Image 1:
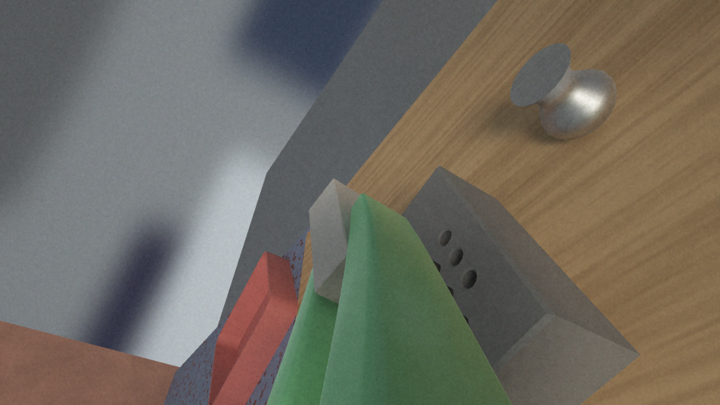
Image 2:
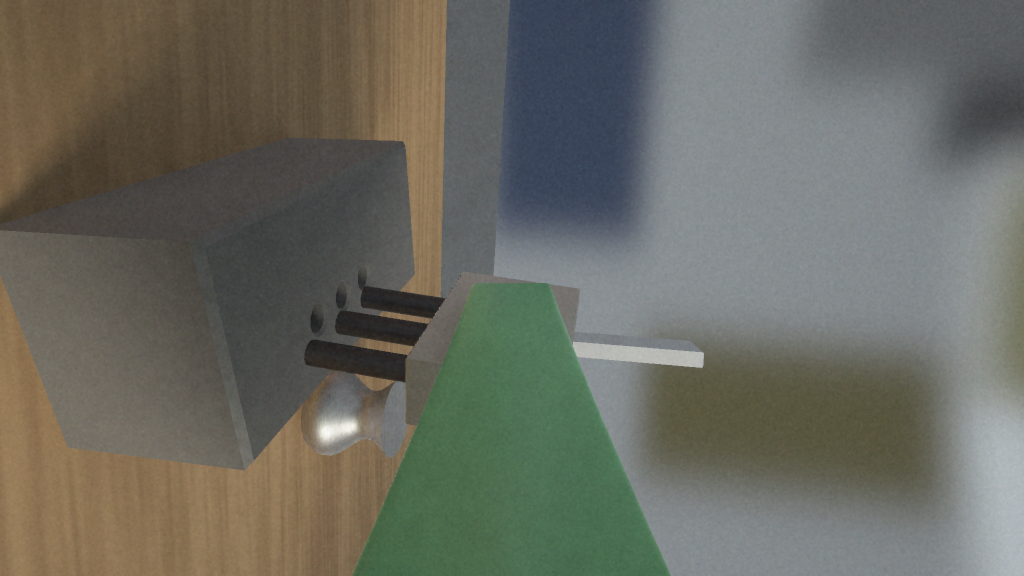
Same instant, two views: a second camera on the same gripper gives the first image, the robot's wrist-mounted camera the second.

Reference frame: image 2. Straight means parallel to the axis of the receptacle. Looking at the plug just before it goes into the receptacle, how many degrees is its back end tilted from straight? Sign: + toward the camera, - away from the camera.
-2°
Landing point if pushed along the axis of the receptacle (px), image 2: (297, 318)
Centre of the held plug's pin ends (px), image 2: (340, 322)
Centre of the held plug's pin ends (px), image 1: (447, 294)

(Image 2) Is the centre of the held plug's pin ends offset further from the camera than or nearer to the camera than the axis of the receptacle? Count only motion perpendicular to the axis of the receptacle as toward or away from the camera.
Nearer

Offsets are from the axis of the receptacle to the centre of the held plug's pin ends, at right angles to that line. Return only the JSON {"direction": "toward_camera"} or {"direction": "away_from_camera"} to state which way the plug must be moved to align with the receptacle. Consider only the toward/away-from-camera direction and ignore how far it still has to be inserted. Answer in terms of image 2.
{"direction": "away_from_camera"}
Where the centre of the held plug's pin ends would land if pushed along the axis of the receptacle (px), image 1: (469, 304)
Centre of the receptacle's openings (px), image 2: (343, 296)
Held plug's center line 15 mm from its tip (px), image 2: (413, 333)
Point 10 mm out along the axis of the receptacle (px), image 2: (384, 299)
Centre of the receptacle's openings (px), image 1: (455, 256)
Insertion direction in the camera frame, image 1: [0.83, 0.41, 0.37]

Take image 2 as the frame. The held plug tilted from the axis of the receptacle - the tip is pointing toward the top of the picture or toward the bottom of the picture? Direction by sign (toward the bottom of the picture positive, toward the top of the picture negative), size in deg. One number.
-4

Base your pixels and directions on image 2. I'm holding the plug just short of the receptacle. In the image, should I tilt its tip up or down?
Down

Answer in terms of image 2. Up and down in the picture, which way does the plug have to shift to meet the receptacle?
Up
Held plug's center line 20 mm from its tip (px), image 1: (398, 268)
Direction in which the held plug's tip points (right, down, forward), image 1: [0.79, 0.48, 0.40]

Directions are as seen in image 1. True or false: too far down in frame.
True

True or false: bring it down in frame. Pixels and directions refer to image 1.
False

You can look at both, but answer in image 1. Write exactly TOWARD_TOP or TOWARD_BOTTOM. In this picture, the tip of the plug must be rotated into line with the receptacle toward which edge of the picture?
TOWARD_TOP

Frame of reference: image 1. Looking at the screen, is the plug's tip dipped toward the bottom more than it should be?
Yes

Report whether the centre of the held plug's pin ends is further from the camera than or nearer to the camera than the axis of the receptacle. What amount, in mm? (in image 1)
16.3 mm nearer

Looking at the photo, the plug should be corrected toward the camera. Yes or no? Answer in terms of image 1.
No
